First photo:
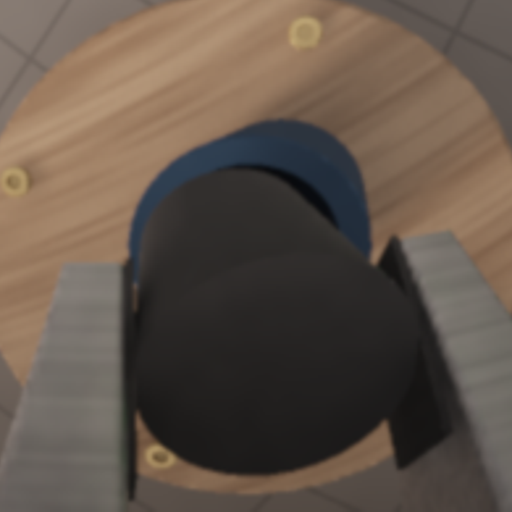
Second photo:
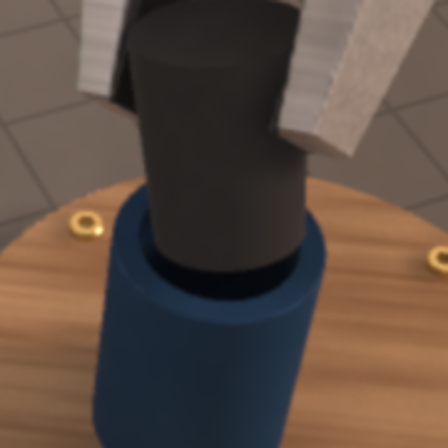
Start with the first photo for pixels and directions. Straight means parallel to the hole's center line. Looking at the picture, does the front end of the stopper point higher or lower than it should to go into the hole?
higher

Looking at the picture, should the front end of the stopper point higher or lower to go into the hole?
lower

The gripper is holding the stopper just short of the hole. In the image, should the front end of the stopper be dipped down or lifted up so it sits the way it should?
down

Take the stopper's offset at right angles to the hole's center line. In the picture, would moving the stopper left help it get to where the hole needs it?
No

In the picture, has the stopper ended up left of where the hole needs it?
Yes

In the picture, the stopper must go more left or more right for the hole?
More right

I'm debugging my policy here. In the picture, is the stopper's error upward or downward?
Upward

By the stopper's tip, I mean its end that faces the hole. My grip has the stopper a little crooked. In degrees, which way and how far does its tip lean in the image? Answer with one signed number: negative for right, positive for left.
17°
